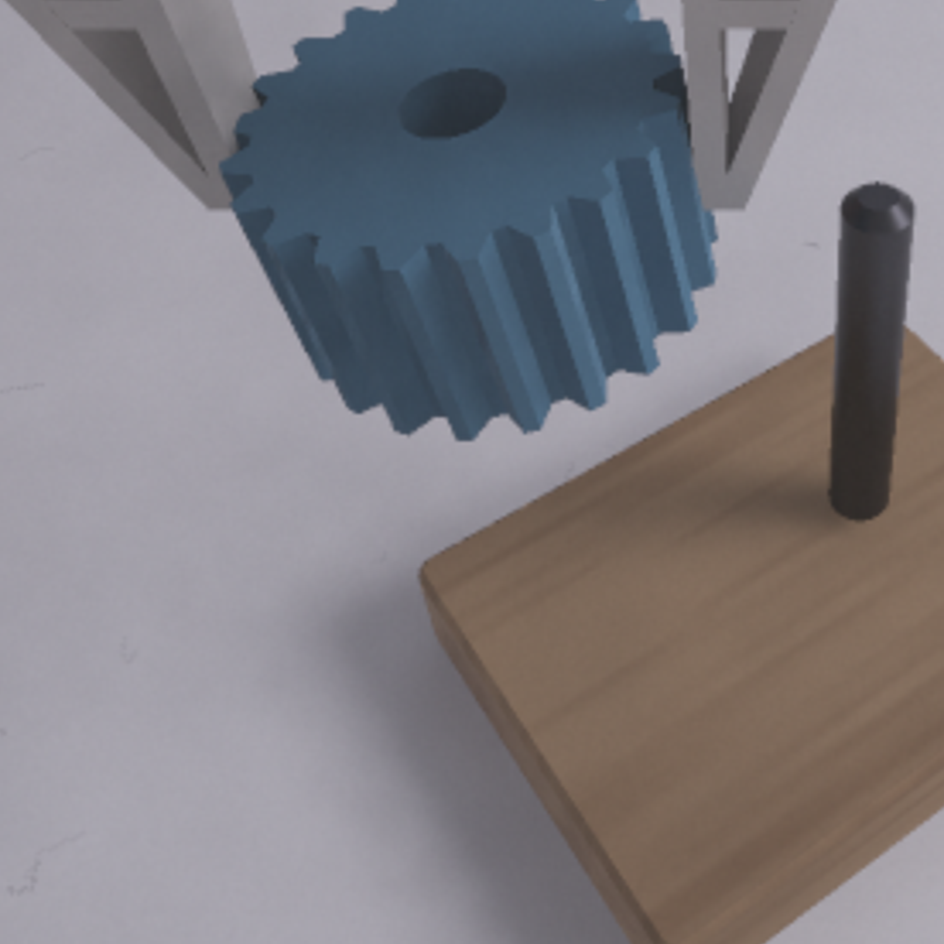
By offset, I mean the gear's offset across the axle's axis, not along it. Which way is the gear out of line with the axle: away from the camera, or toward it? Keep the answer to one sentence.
It is out of line toward the camera.

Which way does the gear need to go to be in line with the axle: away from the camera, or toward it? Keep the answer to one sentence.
It needs to go away from the camera.

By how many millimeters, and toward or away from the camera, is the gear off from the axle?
23.1 mm toward the camera.

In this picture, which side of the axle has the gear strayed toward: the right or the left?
It has strayed toward the left.

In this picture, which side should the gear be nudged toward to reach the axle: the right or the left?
It should be nudged toward the right.

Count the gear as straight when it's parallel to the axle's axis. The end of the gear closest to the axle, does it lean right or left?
It leans right.
